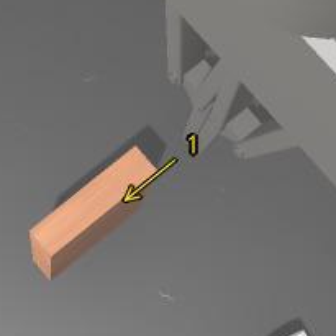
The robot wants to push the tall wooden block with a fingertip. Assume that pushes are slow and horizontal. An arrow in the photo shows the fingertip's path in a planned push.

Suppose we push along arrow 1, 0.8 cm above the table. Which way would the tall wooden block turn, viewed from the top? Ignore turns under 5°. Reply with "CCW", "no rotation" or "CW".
no rotation
